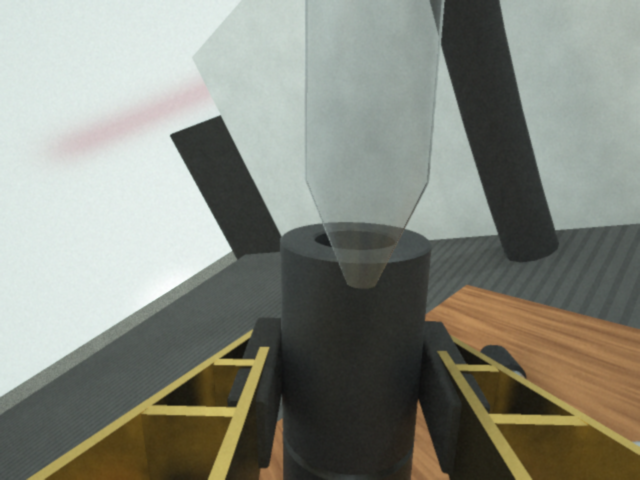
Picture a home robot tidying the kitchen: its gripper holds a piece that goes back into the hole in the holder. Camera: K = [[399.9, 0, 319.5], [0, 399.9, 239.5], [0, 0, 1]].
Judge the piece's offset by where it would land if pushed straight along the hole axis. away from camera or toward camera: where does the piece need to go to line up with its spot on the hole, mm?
away from camera, 31.6 mm
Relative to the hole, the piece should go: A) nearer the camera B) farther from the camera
B
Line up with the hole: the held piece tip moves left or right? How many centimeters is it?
0.12 cm left
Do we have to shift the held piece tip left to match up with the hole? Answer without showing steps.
Yes
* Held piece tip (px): (361, 283)
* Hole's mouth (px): (354, 237)
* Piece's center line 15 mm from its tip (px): (367, 148)
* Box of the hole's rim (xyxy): [315, 228, 395, 249]
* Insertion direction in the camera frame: [-0.01, 0.97, 0.26]
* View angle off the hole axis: 75°
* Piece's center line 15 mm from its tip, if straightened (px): (367, 148)
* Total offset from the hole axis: 3.16 cm
